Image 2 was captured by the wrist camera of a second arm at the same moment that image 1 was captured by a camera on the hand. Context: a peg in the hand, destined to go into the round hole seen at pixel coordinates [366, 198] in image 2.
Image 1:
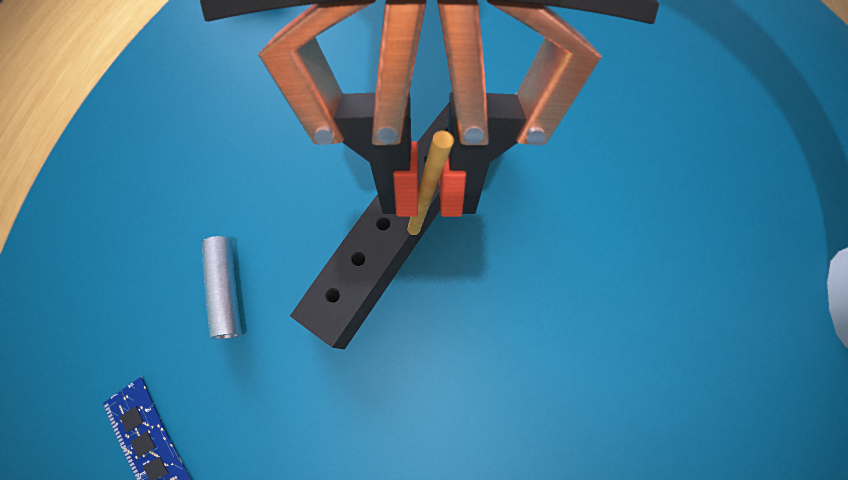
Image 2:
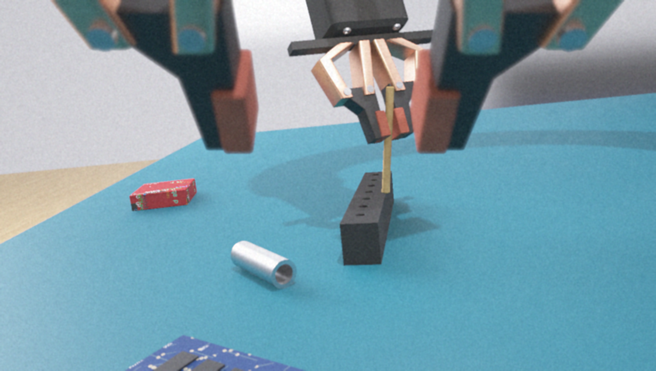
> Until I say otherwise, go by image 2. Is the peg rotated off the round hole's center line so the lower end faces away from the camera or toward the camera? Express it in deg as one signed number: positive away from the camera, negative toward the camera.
-3
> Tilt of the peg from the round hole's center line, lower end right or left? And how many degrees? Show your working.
Lower end at x=385, y=192
50 mm back along its center line: x=389, y=112
If it were straight, that would be at x=379, y=112
The difference has a component of 9.8 px right
At about 1.67 px/mm, that's 9.8 / 1.67 = 5.9 mm
Its top leans asin(5.9 / 50) = 7° that way, so its lower end points left
Answer: 7 deg left
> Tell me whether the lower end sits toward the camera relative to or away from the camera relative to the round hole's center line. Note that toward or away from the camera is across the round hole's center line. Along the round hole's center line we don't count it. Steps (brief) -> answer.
Image 2: lower end at x=385, y=192, round hole at x=366, y=198
Image 1: lower end at x=413, y=229, round hole at x=383, y=224
Let g be the gap along the axis, d the offset away from image 2's camera, and s the offset to the right in image 2
s ≈ 12.0 mm
In image 2 it looks 2.5 mm out along the axis: 0.97 g + 0.25 d = 2.5
In image 1 it looks 10.5 mm across the axis (right is positive): 0.69 d + 0.72 s = 10.5
Solving: g = 1.9 mm, d = 2.7 mm
Answer: Away
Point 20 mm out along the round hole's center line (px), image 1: x=377, y=203
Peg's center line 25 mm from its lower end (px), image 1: x=421, y=204
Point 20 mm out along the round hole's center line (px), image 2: x=364, y=167
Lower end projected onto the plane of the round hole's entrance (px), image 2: x=385, y=195
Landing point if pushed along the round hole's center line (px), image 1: x=413, y=231
